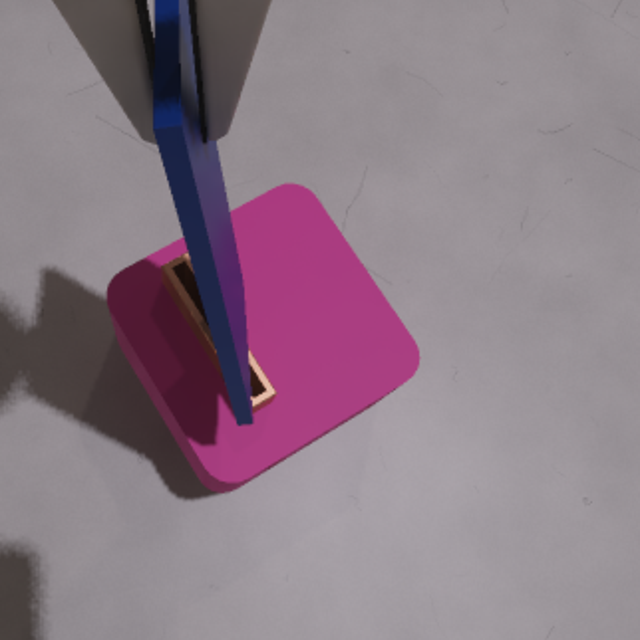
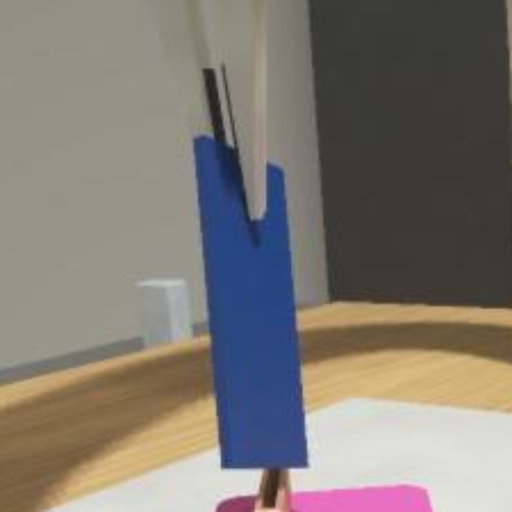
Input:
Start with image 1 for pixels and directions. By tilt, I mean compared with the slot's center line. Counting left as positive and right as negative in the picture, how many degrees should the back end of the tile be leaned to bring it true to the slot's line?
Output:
-15°
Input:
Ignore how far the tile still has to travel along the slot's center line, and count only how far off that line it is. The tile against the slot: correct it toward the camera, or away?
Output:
away
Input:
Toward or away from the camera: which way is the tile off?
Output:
Toward the camera
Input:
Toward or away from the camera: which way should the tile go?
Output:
Away from the camera
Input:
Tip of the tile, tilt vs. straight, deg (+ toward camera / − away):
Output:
13°
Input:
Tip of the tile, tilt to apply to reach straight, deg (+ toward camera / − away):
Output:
-13°
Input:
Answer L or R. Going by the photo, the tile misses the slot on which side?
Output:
R
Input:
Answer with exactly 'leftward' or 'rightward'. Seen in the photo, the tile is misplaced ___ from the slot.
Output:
rightward
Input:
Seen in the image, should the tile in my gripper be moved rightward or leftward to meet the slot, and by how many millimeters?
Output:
Leftward, 6.5 mm
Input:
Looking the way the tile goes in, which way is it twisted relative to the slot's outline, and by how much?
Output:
Clockwise, 28°
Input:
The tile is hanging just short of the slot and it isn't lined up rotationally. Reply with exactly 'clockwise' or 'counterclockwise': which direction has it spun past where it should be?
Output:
clockwise
